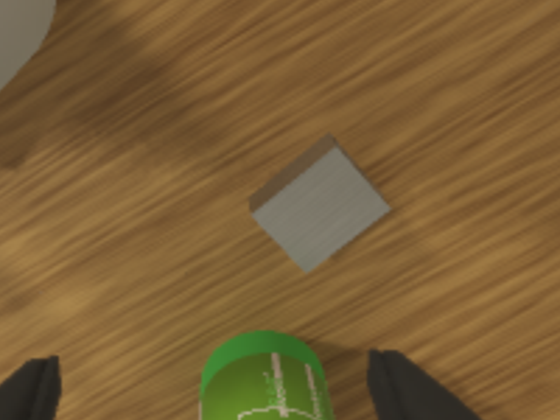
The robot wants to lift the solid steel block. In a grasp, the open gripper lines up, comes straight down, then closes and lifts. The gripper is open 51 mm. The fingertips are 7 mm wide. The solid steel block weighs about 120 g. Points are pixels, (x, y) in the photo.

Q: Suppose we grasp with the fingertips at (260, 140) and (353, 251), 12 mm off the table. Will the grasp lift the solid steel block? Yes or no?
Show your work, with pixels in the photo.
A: Way in: clear.
The fingers overlap it by 4 mm from their tips.
Width at the pads: 28 mm
Once gripped, the pads press on it head-on.
Weight: about 120 g
Center of mass: (317, 203), 1 mm horizontally from the middle of where it's gripped
The pads can hold that.
Answer: Yes
